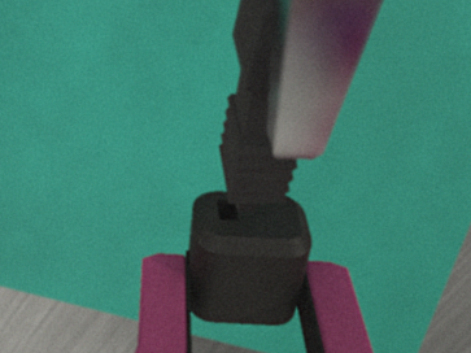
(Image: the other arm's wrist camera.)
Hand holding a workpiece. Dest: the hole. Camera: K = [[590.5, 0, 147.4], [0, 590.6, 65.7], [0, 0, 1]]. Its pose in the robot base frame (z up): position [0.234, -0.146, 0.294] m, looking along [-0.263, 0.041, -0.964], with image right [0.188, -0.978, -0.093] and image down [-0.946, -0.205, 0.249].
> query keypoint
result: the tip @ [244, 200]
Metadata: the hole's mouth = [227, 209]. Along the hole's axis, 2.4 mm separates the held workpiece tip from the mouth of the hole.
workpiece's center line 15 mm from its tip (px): [258, 142]
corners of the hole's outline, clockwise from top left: [217, 199], [235, 200], [238, 219], [219, 219]
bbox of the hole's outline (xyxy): [217, 199, 238, 219]
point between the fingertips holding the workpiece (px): [278, 117]
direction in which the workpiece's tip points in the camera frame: [-0.03, 0.73, 0.69]
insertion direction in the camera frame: [-0.03, 0.86, 0.52]
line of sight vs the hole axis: 46 degrees
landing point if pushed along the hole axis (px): [242, 211]
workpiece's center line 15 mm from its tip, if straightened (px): [255, 127]
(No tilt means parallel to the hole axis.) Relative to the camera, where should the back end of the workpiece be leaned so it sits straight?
Away from the camera
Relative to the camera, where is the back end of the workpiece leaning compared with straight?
Toward the camera
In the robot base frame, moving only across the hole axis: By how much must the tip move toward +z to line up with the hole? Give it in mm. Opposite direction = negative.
0
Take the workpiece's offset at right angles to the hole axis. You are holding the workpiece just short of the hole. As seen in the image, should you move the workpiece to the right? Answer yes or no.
No
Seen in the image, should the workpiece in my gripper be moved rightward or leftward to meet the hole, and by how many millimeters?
Leftward, 2 mm
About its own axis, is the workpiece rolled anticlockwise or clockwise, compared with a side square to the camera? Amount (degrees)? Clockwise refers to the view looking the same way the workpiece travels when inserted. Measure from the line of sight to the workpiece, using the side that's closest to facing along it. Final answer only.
21 degrees anticlockwise
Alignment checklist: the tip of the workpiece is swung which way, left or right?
left
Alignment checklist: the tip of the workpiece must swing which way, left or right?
right
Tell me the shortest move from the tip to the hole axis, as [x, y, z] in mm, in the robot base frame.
[-0.3, 2.4, 0.0]
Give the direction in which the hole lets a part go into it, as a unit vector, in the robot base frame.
[-0.95, -0.13, -0.28]
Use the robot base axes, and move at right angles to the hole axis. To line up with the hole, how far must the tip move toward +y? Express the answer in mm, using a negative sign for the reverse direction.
2
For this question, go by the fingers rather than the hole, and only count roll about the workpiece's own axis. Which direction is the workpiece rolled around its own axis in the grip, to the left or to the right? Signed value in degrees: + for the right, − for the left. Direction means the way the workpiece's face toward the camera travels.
6
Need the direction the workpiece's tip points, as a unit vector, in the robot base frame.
[-0.87, -0.09, -0.48]
